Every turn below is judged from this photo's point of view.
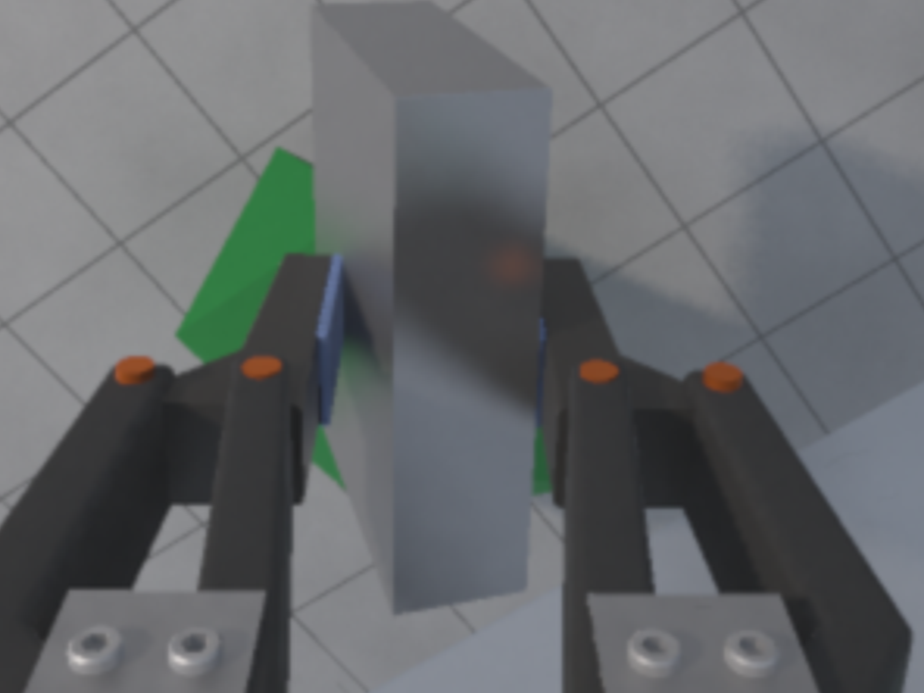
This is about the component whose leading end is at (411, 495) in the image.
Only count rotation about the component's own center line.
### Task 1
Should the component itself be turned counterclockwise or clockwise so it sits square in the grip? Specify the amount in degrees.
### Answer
Clockwise, 16.1 deg
